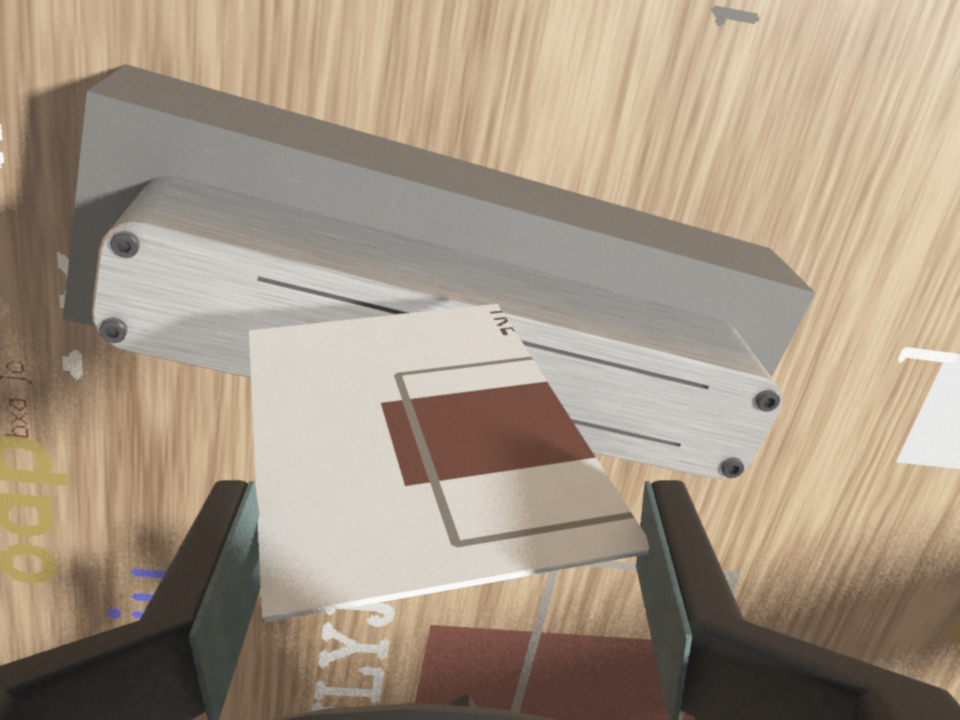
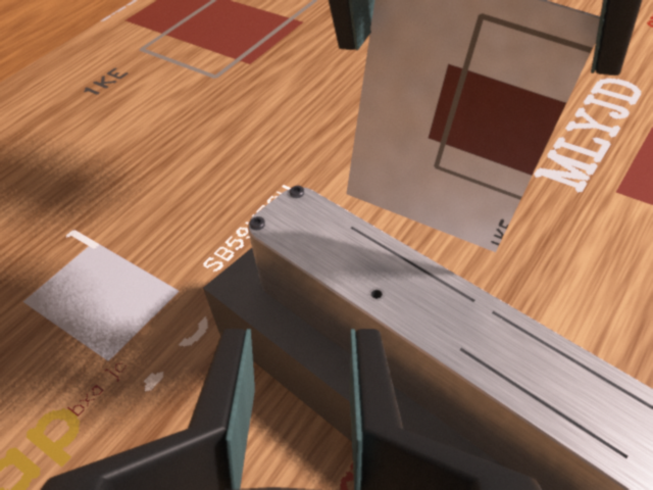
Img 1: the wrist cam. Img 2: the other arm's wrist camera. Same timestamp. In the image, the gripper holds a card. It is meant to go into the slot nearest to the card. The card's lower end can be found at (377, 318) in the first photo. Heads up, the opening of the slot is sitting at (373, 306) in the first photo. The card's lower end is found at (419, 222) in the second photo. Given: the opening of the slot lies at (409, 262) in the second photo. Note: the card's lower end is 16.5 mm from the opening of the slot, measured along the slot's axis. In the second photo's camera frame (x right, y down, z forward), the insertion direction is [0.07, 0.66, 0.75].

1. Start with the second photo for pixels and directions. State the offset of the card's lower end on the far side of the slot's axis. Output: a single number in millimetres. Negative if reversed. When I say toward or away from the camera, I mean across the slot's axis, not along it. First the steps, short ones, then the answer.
The second photo: tip at (419, 222), slot at (409, 262)
The first photo: tip at (377, 318), slot at (373, 306)
Let g be the gap along the axis, d the offset away from the second photo's camera, and s the offset to the right in the second photo
s ≈ 2.8 mm
In the second photo it looks 13.7 mm out along the axis: 0.64 g + 0.77 d - 0.01 s = 13.7
In the first photo it looks 2.5 mm out along the axis: 0.42 g - 0.83 d - 0.36 s = 2.5
Solving: g = 16.5 mm, d = 4.1 mm
=> 4.1
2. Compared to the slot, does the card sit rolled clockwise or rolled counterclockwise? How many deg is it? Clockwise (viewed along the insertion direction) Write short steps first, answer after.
Across its tip, its midline runs from (350, 195) to (491, 250)
Matched to the slot, that would run from (361, 182) to (482, 265)
So it's rolled about 18° counterclockwise
=> 18° counterclockwise
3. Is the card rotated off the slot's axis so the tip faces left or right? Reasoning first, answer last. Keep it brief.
Tip at (419, 222)
50 mm back along its center line: (453, 106)
If it were straight, that would be at (425, 99)
The difference has a component of 28.2 px right
At about 3.65 px/mm, that's 28.2 / 3.65 = 7.7 mm
Its rear end leans asin(7.7 / 50) = 9° that way, so its tip points left
=> left
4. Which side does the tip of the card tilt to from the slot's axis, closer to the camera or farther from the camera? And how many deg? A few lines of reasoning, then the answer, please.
Tip at (419, 222)
50 mm back along its center line: (453, 106)
If it were straight, that would be at (425, 99)
The difference has a component of 4.6 px closer to the camera
At about 2.18 px/mm, that's 4.6 / 2.18 = 2.1 mm
Its rear end leans asin(2.1 / 50) = 2° that way, so its tip points farther from the camera
=> 2° farther
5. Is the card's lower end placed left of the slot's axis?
no
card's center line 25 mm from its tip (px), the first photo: (395, 372)
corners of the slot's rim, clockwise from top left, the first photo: (262, 277), (479, 329), (477, 334), (261, 281)
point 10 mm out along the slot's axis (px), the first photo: (372, 325)
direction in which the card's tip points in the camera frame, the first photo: [-0.25, -0.46, 0.85]
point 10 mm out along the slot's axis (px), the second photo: (410, 243)
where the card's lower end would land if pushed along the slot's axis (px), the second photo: (417, 253)
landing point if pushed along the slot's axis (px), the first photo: (378, 287)
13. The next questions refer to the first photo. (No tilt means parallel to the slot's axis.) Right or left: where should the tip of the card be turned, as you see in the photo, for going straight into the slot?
right
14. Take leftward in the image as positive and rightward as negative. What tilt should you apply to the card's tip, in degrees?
-9°
